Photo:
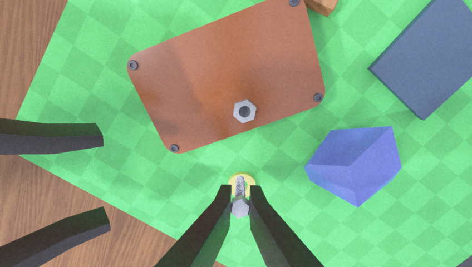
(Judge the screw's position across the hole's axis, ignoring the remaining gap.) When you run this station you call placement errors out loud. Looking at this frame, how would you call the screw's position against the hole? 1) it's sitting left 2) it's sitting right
1
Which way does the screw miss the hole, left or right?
left
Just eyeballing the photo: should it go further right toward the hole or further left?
It should go further right.
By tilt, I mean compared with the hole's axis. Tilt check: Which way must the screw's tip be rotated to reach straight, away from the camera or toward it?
The tip must be rotated 8° toward the camera.
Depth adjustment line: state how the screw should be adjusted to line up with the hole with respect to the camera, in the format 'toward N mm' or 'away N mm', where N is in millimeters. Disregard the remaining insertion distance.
toward 43.5 mm
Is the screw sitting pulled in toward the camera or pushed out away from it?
Pushed out away from the camera, 43.5 mm.
